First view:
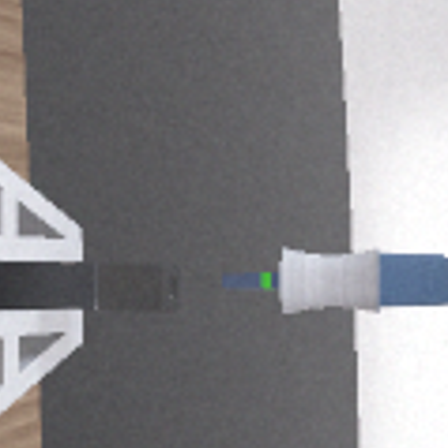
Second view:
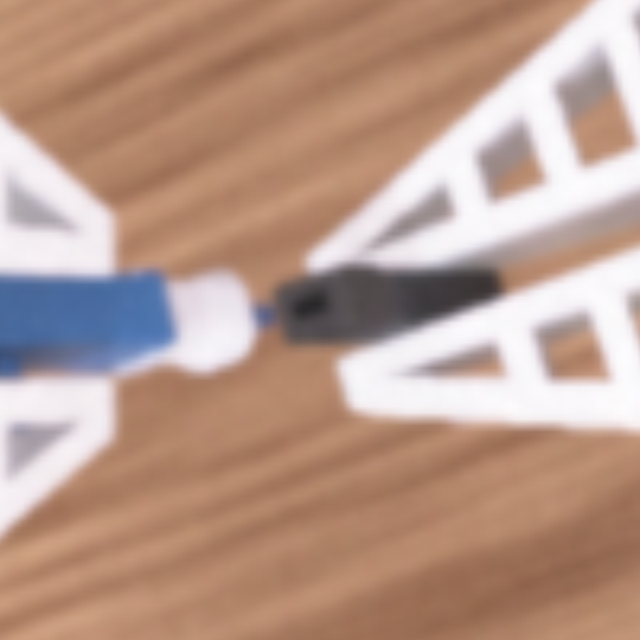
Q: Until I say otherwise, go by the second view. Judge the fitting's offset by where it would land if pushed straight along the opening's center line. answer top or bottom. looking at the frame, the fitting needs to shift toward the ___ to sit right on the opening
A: top
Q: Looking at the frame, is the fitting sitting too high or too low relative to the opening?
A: Too low
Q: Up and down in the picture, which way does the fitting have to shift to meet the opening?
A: Up
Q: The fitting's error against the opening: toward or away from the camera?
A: Away
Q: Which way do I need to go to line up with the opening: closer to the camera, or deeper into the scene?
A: Closer to the camera.
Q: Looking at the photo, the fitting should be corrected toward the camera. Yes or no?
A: Yes
